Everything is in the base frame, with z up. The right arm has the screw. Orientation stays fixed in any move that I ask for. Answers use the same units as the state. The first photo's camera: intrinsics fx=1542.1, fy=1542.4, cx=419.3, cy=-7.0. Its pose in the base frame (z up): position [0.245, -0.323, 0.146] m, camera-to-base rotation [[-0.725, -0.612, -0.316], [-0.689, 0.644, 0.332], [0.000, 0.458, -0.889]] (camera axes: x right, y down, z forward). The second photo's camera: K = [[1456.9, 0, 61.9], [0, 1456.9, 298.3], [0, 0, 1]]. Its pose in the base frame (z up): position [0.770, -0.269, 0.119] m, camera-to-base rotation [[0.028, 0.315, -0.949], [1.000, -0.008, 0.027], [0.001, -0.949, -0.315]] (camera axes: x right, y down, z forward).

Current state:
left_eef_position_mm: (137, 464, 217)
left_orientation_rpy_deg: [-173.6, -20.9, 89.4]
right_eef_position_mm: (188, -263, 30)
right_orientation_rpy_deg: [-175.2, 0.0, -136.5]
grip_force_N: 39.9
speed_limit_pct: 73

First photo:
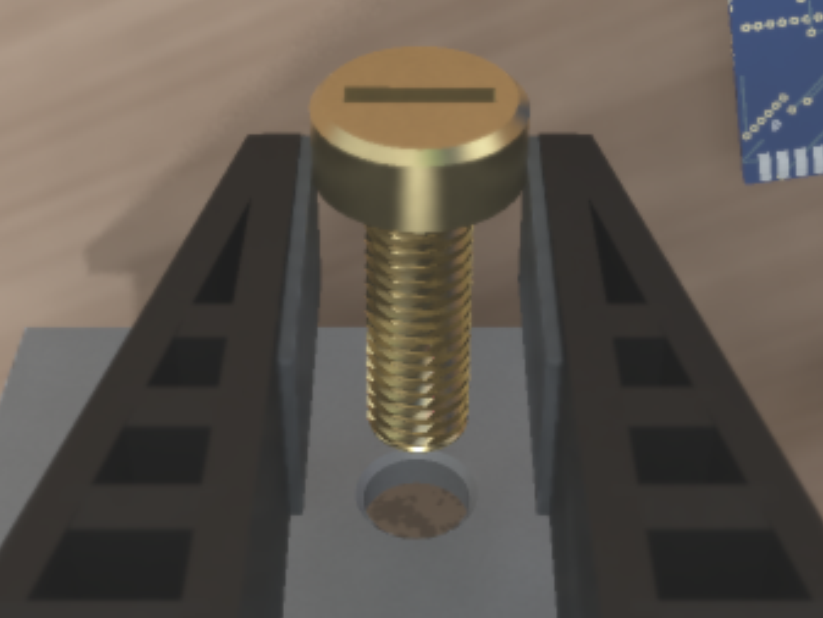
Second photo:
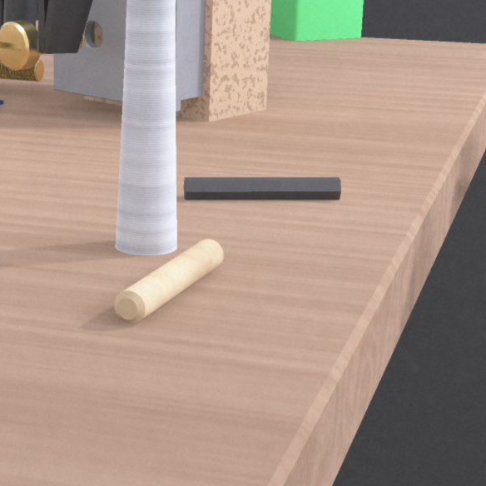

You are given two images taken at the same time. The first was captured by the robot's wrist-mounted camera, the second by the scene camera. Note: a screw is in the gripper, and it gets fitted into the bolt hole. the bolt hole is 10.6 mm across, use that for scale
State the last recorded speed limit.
73%
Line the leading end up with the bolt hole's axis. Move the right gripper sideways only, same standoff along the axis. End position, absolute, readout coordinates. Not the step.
(188, -263, 30)
